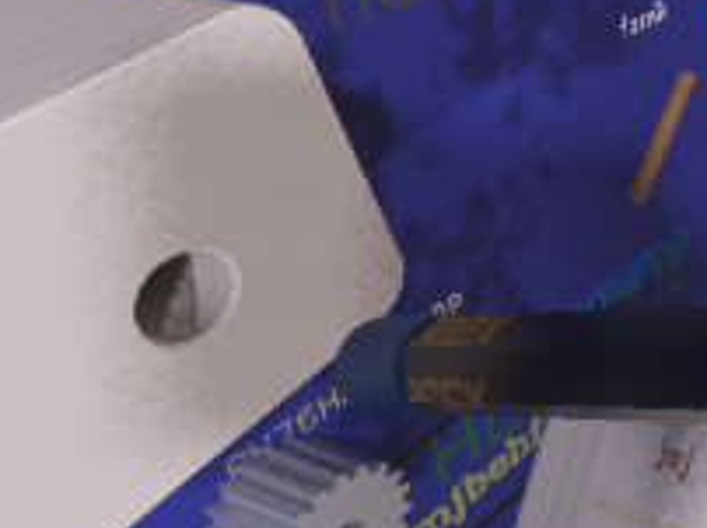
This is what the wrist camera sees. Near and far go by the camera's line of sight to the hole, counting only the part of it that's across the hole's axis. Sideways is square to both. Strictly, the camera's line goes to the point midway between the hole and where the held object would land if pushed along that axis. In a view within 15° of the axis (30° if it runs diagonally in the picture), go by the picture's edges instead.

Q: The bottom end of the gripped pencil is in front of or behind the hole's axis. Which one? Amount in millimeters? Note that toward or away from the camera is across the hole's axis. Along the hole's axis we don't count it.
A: 0 mm
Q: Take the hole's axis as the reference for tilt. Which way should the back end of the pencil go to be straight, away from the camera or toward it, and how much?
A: Away from the camera, 17 degrees.
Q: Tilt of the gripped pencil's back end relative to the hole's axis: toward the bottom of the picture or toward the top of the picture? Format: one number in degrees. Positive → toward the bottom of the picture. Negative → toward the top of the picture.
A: -10
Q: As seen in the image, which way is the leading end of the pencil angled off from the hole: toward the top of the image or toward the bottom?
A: bottom
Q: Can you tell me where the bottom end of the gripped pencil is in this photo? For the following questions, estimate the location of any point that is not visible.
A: x=377, y=364
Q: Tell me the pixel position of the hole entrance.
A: x=189, y=297
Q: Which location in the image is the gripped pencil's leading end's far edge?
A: x=410, y=374
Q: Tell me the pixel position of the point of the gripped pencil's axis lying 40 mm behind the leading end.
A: x=666, y=365
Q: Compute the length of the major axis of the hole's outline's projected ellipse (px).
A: 109 px
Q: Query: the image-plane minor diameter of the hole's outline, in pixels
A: 80 px
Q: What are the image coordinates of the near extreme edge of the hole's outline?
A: x=147, y=282
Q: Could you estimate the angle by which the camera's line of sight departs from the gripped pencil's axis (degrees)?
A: 31°
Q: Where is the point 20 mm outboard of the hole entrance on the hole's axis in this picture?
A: x=327, y=346
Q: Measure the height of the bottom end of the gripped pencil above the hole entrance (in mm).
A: 26 mm
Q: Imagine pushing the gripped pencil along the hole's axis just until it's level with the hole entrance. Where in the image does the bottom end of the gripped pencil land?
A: x=191, y=299
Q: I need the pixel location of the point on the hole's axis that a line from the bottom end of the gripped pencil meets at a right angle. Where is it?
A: x=375, y=363
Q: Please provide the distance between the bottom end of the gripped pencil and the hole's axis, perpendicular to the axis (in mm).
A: 0 mm
